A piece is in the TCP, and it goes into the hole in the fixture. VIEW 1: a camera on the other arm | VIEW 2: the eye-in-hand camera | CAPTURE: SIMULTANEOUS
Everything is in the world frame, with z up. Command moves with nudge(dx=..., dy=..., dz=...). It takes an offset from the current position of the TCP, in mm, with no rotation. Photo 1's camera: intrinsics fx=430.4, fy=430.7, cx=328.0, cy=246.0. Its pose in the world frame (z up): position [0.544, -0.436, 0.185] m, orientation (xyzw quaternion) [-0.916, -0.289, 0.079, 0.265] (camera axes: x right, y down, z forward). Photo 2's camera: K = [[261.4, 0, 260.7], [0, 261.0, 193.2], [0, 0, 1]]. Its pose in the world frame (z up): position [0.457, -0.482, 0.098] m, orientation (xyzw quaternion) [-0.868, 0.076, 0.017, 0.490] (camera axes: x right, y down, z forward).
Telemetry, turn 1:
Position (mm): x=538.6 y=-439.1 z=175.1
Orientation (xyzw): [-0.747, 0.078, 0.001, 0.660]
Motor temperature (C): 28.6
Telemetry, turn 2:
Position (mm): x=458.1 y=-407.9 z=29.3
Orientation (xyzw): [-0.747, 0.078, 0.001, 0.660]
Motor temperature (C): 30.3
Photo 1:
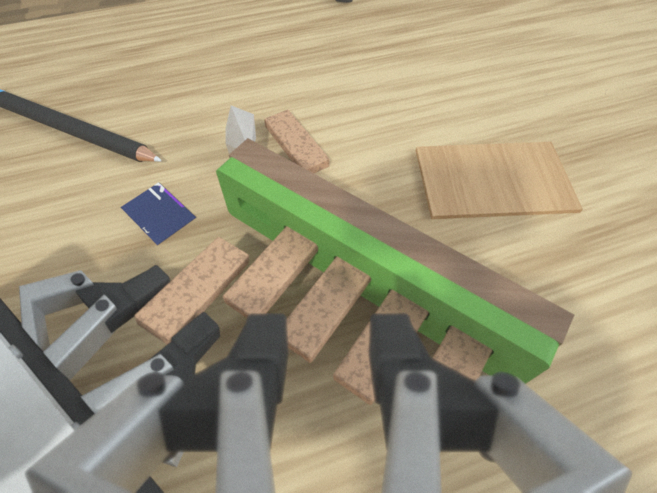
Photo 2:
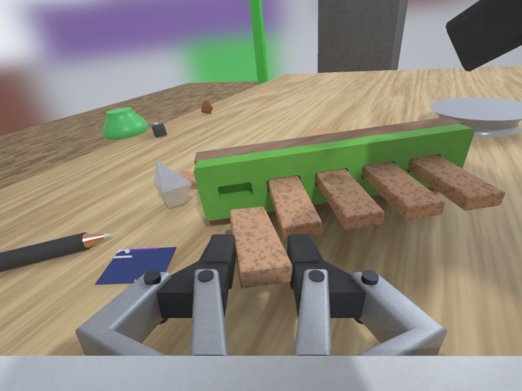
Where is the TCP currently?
x=458.1 y=-407.9 z=29.3
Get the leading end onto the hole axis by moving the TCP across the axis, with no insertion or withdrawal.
nudge(dx=-4.7, dy=0.0, dz=2.2)
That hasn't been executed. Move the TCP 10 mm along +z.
nudge(dx=0.0, dy=0.0, dz=10.0)
